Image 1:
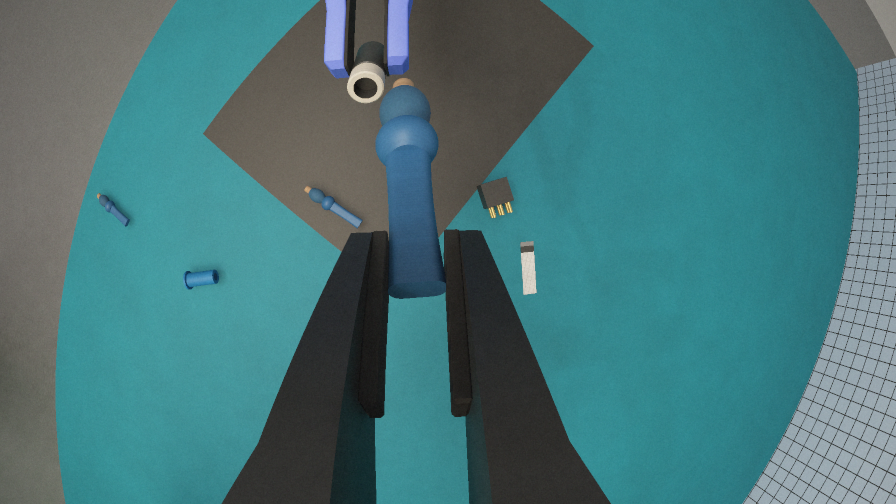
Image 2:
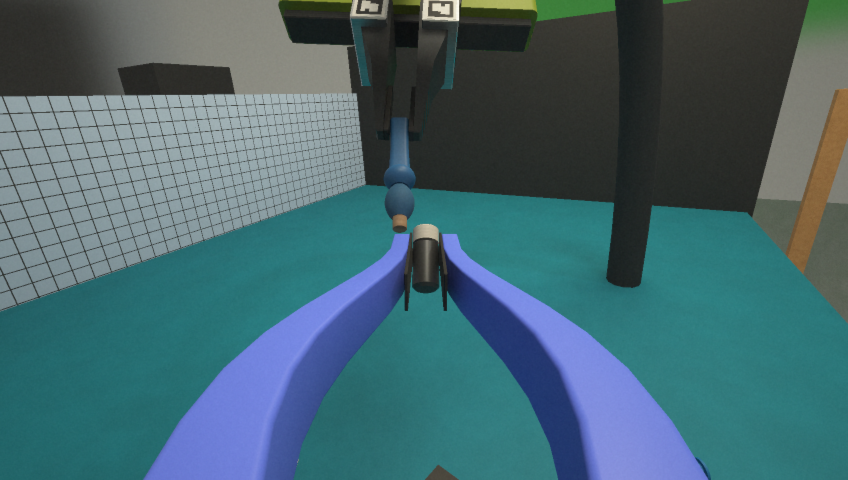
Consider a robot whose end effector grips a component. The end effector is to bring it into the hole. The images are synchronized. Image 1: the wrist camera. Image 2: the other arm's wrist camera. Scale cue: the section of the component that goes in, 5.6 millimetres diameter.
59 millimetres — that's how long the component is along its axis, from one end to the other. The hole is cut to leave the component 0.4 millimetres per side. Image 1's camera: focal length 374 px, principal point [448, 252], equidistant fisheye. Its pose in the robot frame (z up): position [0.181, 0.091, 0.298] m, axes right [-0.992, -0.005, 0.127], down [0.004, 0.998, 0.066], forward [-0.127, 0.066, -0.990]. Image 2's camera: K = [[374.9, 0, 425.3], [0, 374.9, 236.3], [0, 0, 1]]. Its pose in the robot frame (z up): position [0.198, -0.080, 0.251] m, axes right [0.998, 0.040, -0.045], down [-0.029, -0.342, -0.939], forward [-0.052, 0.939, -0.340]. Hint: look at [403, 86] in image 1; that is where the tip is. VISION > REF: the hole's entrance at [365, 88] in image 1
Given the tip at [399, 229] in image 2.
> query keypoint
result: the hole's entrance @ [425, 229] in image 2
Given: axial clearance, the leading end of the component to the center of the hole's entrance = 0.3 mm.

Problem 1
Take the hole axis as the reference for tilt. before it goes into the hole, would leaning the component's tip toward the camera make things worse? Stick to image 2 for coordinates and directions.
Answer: yes
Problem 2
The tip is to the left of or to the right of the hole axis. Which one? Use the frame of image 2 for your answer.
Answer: left
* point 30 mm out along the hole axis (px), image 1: [351, 158]
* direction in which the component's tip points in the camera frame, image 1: [-0.12, -0.82, 0.57]
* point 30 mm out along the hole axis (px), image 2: [425, 167]
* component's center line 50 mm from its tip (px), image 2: [399, 135]
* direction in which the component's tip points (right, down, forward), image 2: [0.04, 0.86, -0.52]
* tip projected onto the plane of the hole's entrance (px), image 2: [399, 229]
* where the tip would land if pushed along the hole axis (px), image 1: [403, 86]
